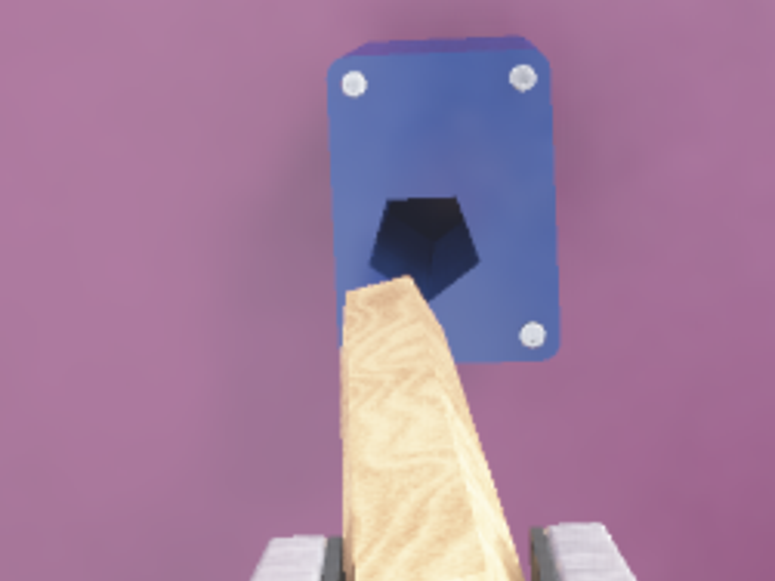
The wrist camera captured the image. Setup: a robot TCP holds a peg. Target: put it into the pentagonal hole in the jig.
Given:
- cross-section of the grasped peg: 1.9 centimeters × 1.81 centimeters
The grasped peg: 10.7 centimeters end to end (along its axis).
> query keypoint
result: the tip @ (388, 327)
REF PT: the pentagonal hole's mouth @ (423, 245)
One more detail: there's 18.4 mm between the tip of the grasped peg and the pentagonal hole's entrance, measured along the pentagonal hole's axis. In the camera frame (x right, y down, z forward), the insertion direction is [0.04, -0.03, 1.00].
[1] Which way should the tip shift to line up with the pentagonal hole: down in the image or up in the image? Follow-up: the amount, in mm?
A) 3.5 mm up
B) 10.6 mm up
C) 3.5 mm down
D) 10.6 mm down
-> B
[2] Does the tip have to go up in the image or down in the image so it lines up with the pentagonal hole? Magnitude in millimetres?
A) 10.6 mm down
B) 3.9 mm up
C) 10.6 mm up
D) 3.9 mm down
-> C
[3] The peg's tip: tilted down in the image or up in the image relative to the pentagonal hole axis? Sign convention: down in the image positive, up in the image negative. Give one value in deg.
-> 1
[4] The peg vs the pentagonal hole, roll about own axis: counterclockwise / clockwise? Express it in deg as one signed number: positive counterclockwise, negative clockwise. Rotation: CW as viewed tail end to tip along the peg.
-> 11
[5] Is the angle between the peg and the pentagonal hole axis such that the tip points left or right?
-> left
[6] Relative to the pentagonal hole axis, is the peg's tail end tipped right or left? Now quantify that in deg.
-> 7° right
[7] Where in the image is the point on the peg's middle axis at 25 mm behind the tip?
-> (395, 371)
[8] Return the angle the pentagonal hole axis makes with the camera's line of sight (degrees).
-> 13
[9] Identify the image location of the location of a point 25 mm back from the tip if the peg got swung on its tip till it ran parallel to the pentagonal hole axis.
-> (376, 375)
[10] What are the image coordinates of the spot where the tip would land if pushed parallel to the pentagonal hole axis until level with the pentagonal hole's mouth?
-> (394, 298)
